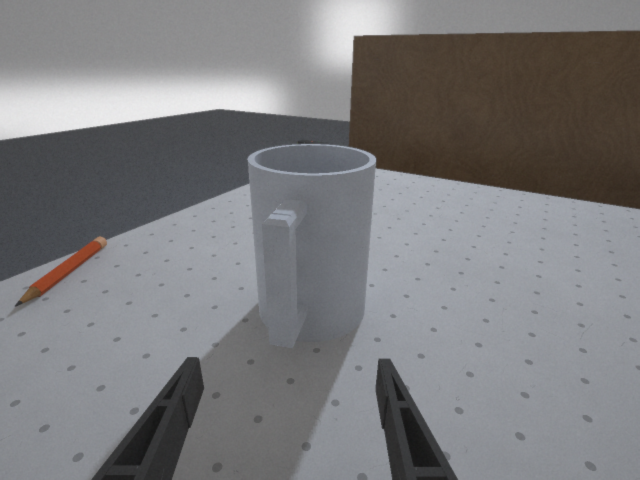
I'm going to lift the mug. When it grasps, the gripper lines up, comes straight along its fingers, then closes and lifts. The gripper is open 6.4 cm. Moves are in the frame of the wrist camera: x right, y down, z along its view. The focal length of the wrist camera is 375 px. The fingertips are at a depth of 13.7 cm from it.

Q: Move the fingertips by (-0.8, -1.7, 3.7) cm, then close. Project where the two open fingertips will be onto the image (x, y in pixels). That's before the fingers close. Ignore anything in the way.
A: (208, 307) and (347, 308)

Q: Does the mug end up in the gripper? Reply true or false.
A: false
